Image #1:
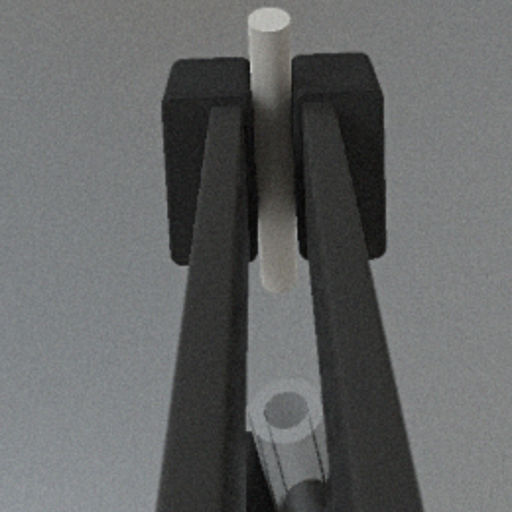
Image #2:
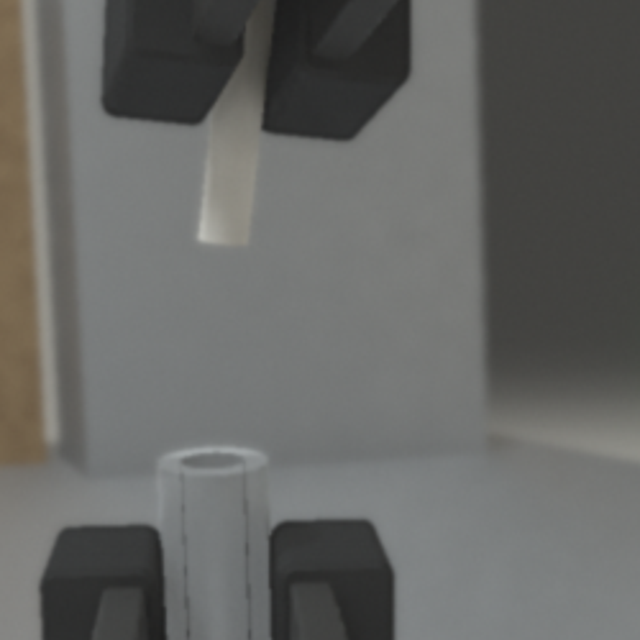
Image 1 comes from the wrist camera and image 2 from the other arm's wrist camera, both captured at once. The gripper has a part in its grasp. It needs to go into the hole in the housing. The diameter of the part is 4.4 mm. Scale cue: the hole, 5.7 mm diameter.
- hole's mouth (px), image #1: (285, 410)
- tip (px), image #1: (279, 279)
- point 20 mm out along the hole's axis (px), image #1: (258, 304)
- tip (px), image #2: (223, 242)
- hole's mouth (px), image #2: (212, 460)
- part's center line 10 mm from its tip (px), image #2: (235, 128)
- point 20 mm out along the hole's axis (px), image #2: (204, 233)
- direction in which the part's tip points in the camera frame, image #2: [-0.11, 0.97, 0.23]
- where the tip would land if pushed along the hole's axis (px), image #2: (229, 445)
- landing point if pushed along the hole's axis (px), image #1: (303, 377)
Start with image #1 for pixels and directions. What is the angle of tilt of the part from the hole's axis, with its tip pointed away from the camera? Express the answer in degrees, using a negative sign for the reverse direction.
2.4
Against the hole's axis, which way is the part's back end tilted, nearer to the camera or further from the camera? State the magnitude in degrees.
2.4° nearer
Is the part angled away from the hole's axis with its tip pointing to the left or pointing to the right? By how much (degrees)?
7.8° left
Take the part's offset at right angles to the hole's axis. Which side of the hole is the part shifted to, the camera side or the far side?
The far side, 4.3 mm.
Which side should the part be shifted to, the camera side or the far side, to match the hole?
The camera side, 4.3 mm.
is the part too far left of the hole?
no
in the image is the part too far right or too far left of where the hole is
too far right
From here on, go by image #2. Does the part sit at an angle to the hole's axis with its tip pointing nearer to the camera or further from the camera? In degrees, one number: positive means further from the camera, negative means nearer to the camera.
-0.4
